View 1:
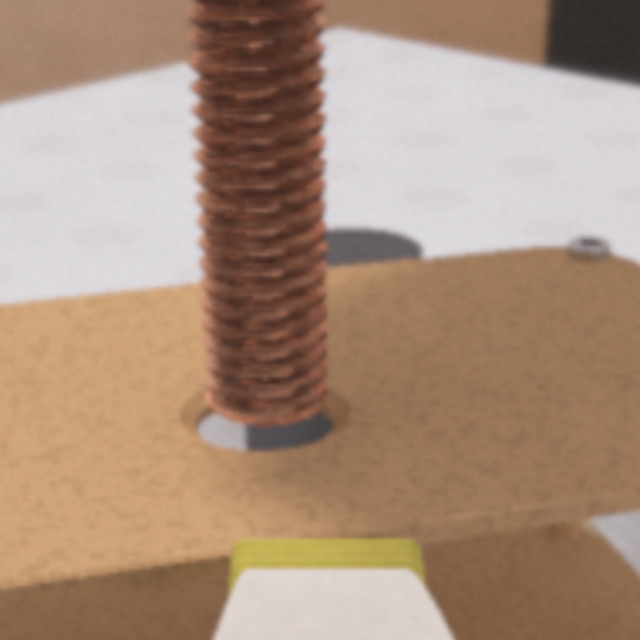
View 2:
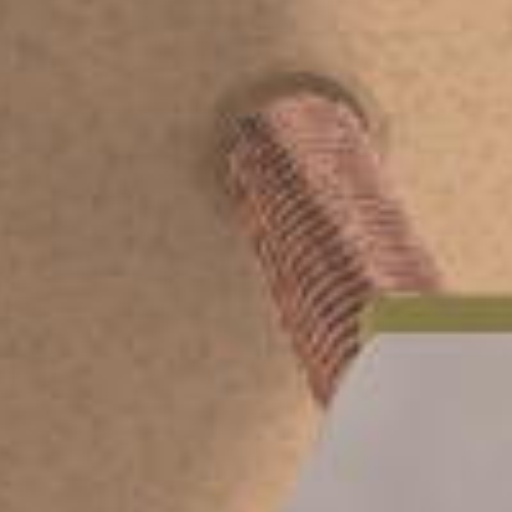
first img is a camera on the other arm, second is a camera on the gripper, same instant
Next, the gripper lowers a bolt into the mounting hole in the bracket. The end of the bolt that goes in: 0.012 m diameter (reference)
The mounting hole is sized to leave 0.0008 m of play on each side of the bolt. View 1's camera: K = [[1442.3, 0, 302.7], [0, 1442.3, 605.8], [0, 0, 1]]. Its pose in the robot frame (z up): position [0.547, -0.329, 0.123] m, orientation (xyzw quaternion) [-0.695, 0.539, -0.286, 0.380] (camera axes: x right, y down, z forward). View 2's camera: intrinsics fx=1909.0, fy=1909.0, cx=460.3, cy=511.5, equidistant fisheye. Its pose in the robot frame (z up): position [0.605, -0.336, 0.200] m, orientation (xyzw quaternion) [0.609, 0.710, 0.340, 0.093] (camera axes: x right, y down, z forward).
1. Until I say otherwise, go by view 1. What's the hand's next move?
It's lined up and straight, so slide it straight in.
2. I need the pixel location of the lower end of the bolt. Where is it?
(266, 400)
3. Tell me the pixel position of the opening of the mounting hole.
(265, 411)
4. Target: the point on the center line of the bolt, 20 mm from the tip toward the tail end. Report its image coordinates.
(261, 193)
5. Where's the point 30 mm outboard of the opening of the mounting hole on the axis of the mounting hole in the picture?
(256, 91)
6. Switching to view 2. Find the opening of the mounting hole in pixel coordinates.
(293, 151)
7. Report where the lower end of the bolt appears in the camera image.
(294, 156)
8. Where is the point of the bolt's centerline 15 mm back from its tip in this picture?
(336, 245)
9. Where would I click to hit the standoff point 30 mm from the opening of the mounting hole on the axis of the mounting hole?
(384, 342)
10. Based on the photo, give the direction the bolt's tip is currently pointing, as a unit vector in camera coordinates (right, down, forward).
[-0.28, -0.60, 0.75]
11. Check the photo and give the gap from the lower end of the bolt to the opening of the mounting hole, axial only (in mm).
1.3 mm
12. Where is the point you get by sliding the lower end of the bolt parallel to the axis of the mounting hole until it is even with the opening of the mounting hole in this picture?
(291, 149)
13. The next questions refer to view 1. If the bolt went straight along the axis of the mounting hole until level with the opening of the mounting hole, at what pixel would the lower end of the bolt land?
(266, 412)
